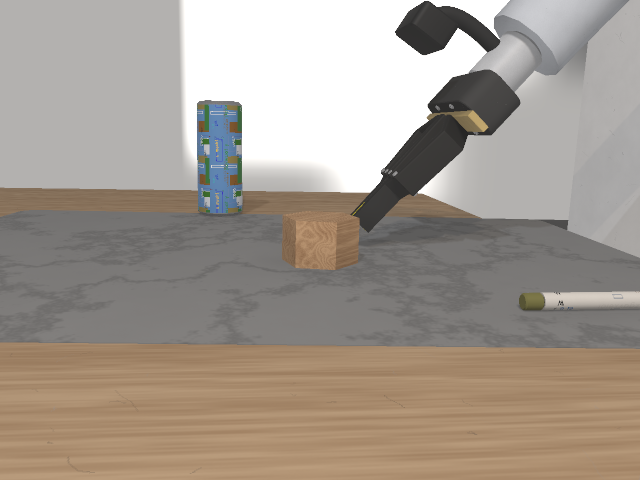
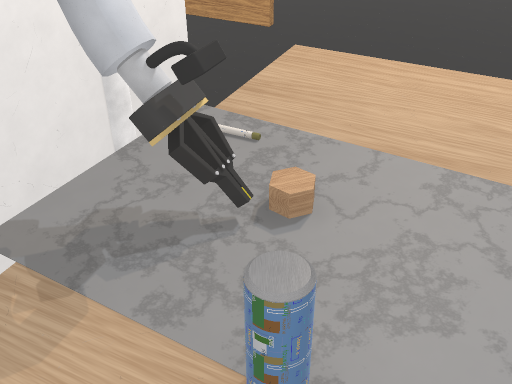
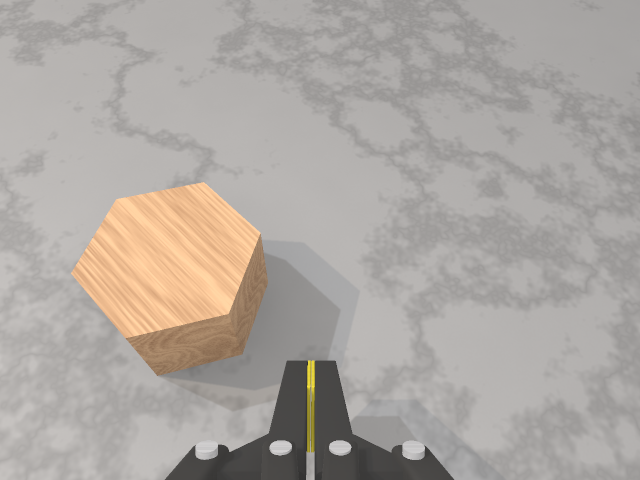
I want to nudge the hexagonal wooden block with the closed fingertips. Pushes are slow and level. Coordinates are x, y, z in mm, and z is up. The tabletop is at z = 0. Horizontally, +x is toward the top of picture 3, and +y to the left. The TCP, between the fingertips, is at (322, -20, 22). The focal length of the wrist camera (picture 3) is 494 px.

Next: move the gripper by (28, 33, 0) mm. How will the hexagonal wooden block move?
It slides along with almost no turn.
